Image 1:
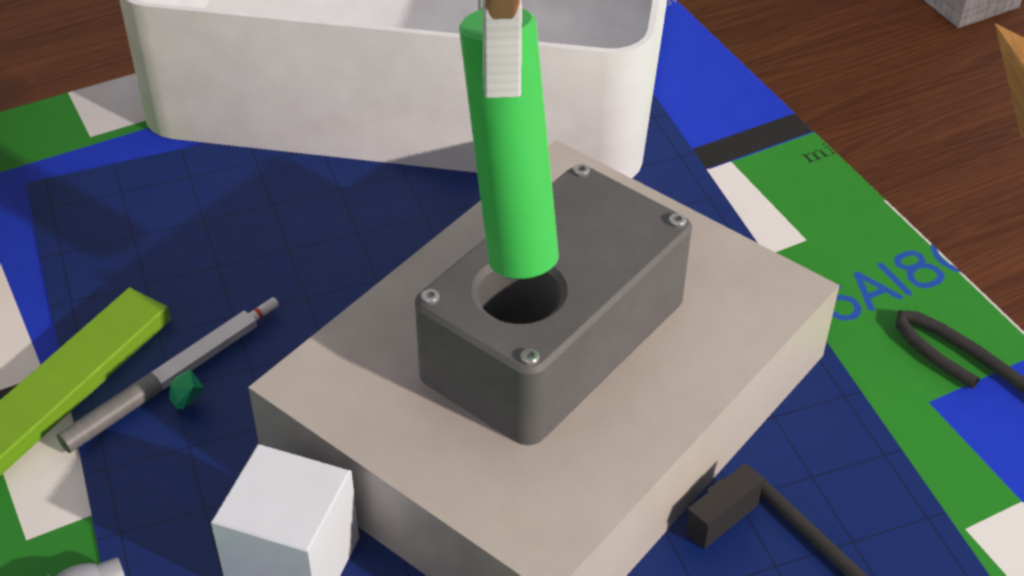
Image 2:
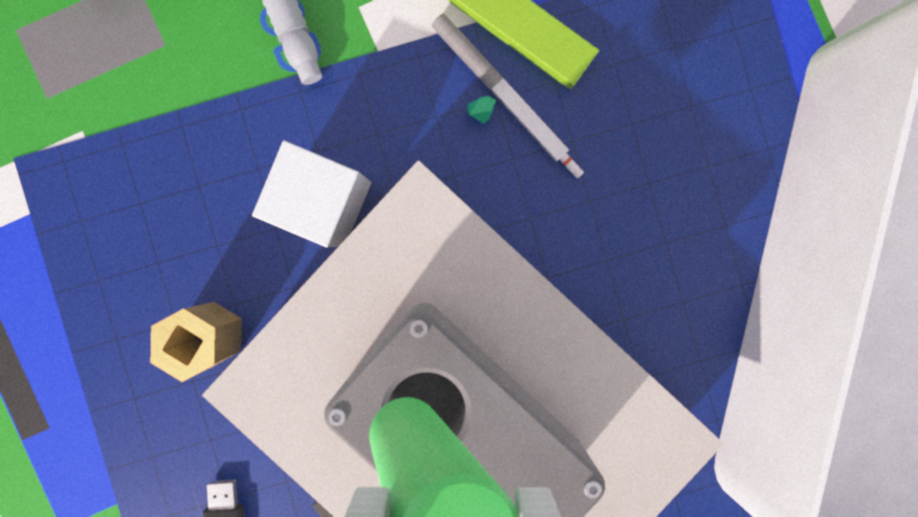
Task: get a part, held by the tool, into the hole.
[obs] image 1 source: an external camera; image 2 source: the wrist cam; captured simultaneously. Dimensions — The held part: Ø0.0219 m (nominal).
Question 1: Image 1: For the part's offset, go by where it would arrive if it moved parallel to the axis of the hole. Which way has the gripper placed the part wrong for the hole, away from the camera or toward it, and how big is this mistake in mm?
Toward the camera, 5.6 mm.
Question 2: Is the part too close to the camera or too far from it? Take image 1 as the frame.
Too close
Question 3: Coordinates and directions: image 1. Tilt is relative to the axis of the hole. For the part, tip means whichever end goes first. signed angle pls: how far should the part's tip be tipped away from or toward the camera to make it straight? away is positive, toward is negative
+11°
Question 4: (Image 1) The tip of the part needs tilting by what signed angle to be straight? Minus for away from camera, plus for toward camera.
-11°
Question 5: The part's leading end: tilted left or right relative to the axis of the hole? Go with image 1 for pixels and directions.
Right
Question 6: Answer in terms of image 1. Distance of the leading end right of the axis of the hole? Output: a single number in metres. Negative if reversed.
+0.0012
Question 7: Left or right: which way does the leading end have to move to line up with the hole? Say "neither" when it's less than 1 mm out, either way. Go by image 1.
Left
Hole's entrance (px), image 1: (519, 289)
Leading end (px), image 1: (523, 261)
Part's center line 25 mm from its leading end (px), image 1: (516, 192)
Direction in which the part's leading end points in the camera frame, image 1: [0.10, 0.82, 0.56]
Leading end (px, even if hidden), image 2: (405, 432)
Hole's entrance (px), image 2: (426, 413)
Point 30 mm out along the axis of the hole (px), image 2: (421, 443)
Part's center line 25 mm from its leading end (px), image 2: (416, 454)
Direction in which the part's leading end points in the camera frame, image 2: [-0.20, 0.08, 0.98]
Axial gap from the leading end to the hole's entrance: 0.0181 m
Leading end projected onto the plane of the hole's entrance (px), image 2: (409, 415)
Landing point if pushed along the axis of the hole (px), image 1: (523, 301)
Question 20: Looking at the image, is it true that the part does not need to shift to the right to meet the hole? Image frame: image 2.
No
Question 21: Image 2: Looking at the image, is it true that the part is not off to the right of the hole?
Yes
